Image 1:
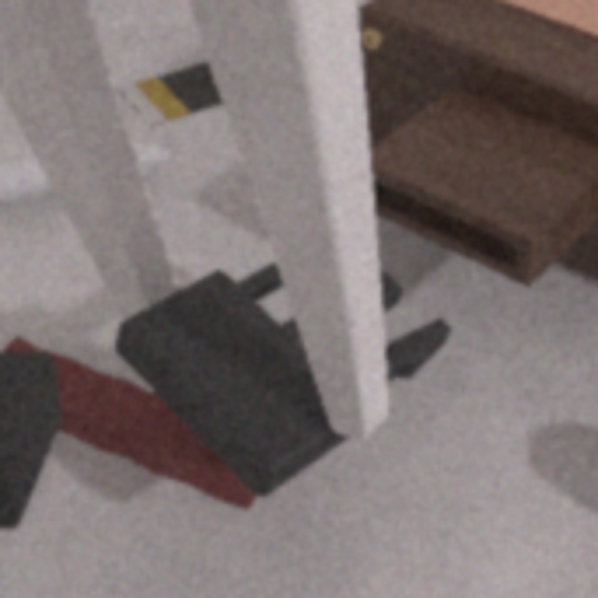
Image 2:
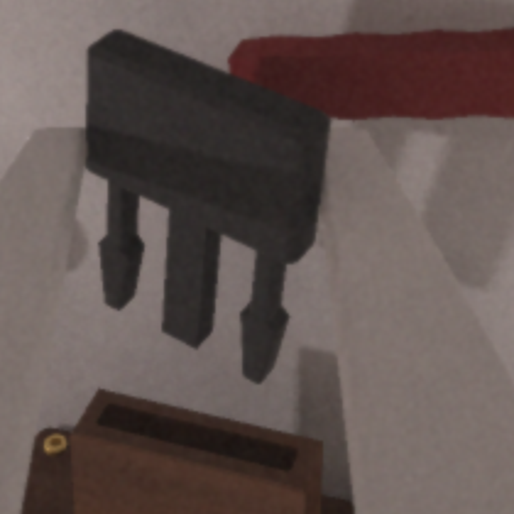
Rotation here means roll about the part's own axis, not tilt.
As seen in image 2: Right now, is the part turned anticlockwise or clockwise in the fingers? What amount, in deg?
32° clockwise
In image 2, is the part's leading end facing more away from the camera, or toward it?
Away
